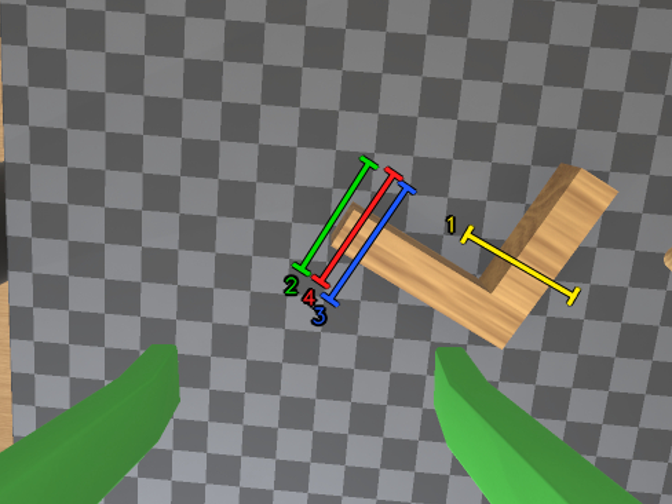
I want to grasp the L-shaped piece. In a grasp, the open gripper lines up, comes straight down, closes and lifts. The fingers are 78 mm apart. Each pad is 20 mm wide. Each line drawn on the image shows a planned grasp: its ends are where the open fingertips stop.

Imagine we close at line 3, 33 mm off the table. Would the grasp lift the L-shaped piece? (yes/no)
no
